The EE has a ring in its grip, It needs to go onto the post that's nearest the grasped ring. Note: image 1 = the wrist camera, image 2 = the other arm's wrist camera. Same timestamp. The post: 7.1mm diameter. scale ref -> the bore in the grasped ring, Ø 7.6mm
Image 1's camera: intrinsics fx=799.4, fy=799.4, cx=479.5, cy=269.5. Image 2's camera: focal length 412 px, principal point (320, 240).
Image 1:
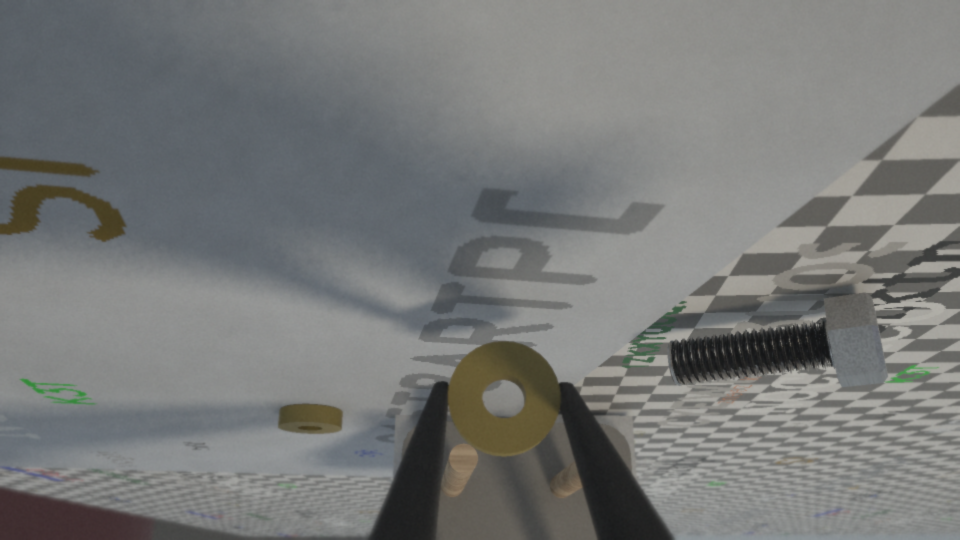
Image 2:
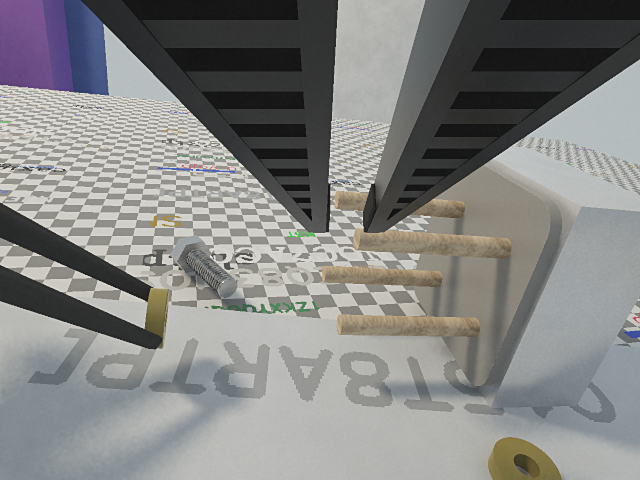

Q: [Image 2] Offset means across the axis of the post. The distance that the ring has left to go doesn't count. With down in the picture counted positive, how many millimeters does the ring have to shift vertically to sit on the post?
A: 1.0 mm

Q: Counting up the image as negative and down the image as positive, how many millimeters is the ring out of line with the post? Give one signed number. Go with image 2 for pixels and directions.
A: -1.0 mm

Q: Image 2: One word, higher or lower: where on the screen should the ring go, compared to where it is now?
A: lower

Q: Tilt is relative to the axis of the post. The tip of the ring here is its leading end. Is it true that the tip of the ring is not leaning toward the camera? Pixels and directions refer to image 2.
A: Yes

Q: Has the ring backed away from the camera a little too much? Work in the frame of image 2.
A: Yes
